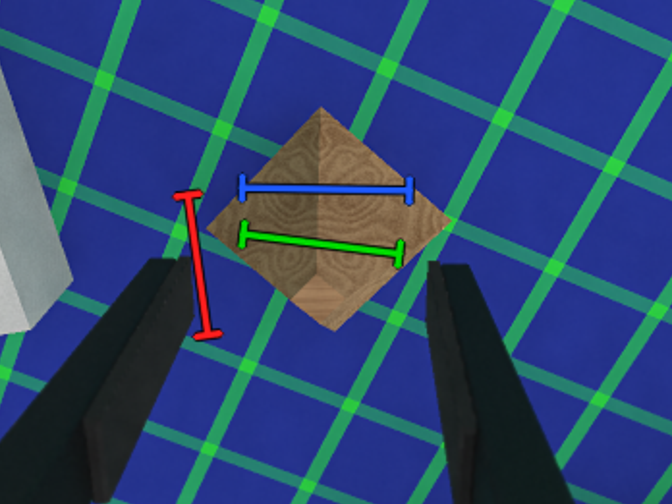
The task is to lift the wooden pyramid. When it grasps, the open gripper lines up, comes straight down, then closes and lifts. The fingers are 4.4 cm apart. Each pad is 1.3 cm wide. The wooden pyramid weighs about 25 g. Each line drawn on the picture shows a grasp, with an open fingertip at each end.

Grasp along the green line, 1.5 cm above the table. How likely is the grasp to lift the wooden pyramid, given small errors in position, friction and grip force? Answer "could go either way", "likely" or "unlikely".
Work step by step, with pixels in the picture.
Open fingertips: (243, 234) and (399, 253)
Way in: a finger hits the wooden pyramid at (403, 255).
Answer: unlikely
